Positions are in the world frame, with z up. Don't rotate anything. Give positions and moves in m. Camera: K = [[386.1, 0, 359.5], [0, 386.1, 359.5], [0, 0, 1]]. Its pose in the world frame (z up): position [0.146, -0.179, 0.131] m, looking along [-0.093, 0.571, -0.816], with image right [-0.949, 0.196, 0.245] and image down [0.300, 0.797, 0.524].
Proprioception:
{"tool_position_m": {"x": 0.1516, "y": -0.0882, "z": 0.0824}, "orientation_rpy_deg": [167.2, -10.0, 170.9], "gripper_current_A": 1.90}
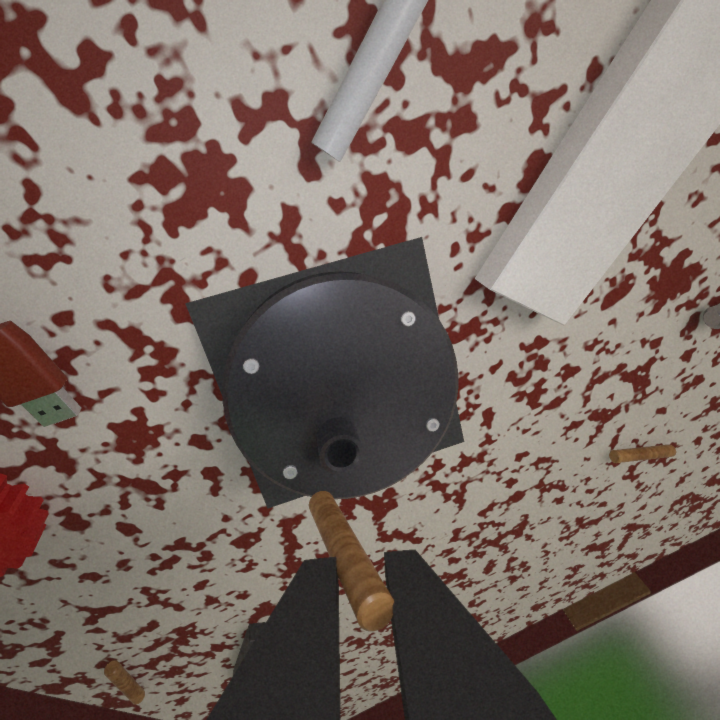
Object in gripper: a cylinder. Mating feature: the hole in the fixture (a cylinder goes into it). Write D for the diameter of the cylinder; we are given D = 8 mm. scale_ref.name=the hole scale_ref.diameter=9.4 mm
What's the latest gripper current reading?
1.90 A
